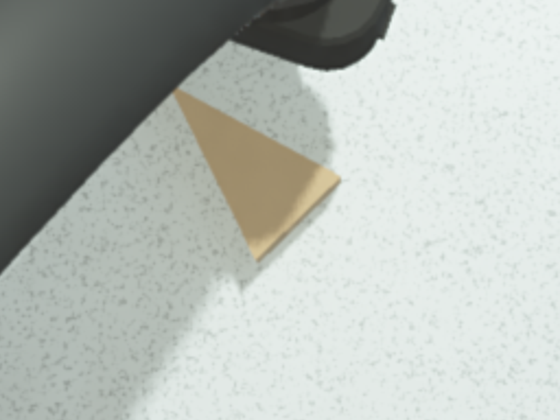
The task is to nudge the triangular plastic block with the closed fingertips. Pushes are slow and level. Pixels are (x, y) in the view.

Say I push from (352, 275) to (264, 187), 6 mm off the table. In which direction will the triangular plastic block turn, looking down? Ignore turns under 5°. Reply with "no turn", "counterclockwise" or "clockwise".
no turn
